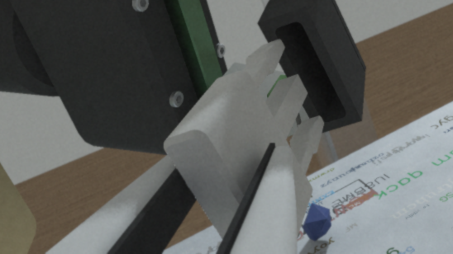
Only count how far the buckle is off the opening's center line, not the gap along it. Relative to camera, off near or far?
Far
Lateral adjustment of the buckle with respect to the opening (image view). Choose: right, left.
Right
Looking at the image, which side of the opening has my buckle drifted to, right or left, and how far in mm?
Left, 4 mm
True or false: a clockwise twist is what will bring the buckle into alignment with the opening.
True
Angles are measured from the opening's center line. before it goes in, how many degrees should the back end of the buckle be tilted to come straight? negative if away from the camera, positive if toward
-3°
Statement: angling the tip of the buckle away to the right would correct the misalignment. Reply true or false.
false
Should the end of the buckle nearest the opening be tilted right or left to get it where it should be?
left
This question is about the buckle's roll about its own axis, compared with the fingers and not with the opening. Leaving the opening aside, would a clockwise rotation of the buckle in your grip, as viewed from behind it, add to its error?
No
